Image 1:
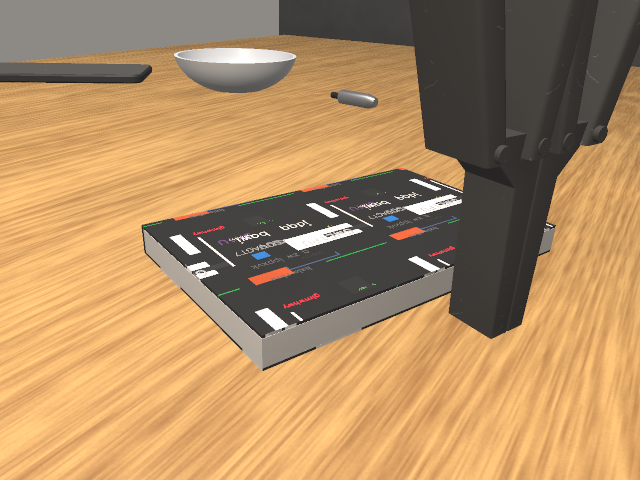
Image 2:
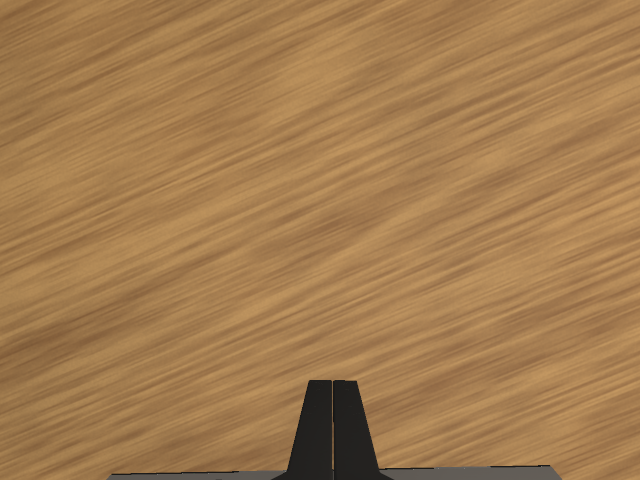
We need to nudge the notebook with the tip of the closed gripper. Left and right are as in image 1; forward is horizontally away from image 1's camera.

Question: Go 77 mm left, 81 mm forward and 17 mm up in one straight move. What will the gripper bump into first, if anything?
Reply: The notebook
